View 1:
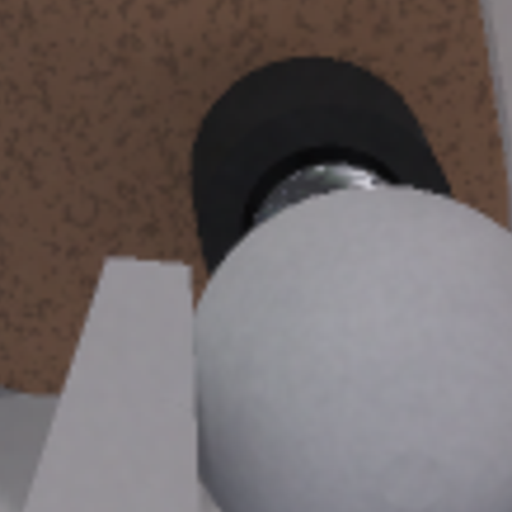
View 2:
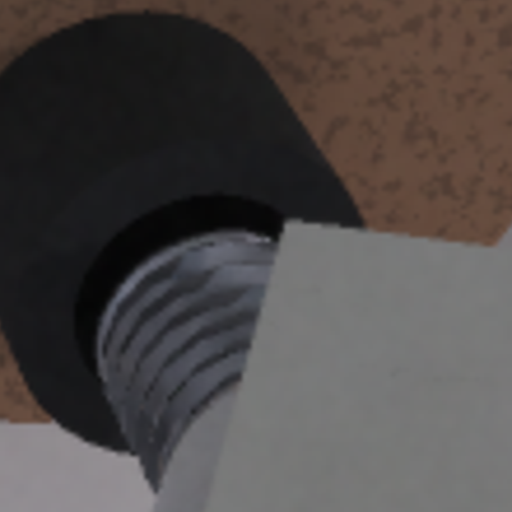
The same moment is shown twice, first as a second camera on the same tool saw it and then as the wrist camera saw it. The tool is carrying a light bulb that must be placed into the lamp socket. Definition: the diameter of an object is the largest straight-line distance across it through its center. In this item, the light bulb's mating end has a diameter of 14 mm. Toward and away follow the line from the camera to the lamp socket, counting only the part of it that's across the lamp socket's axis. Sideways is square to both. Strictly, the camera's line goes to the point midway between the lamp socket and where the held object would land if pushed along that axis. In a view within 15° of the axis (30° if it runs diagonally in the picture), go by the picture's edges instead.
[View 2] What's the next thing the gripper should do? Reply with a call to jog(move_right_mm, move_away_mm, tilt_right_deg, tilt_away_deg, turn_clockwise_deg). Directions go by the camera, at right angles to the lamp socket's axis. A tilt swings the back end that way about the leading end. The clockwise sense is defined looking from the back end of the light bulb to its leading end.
jog(0.1, 0.0, 0, 0, 0)
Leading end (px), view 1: (331, 238)
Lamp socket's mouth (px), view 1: (327, 228)
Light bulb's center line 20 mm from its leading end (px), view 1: (362, 330)
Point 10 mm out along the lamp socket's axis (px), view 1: (341, 270)
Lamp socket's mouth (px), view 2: (196, 305)
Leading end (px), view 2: (206, 328)
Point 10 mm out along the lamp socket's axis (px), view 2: (251, 404)
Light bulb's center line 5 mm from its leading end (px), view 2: (234, 377)
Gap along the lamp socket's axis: 2.2 mm
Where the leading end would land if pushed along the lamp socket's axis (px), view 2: (195, 306)
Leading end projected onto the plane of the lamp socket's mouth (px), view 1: (328, 229)

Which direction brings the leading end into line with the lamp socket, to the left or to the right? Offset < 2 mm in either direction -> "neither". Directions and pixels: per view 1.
neither
